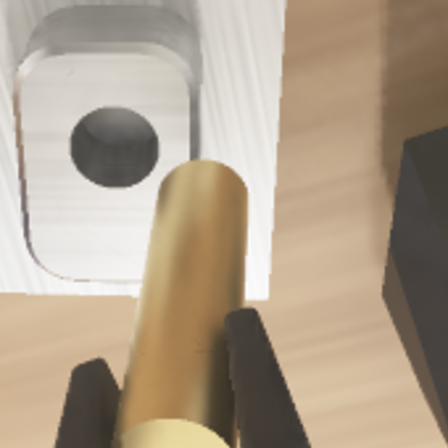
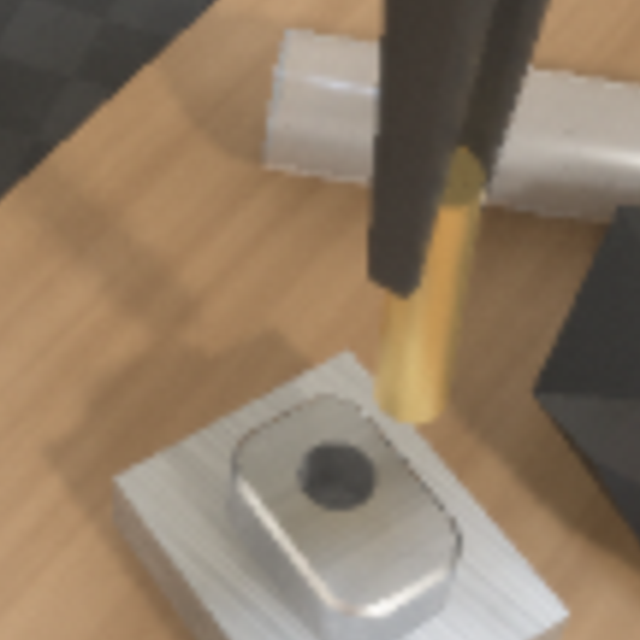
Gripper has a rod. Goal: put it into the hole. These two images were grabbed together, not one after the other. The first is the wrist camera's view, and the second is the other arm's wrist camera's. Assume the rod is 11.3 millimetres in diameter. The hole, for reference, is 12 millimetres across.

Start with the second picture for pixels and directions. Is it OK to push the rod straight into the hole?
Not yet. Shift the rod 8.6 mm left and 8.4 mm to the near side. Then guide it straight in.
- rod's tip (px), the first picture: (202, 201)
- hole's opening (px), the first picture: (114, 148)
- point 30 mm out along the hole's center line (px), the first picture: (90, 270)
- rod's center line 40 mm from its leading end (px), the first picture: (180, 397)
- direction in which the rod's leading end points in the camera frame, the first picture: [0.15, -0.58, 0.80]
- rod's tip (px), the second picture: (411, 392)
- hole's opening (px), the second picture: (337, 476)
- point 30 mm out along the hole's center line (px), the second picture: (354, 365)
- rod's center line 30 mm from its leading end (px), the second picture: (428, 271)
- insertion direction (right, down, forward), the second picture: [-0.06, 0.67, 0.74]
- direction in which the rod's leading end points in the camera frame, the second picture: [-0.03, 0.67, 0.74]
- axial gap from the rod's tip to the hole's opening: 13.5 mm
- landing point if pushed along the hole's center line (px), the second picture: (401, 440)
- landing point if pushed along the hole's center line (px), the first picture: (206, 150)
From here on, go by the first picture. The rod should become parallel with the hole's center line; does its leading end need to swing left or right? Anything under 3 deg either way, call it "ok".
ok
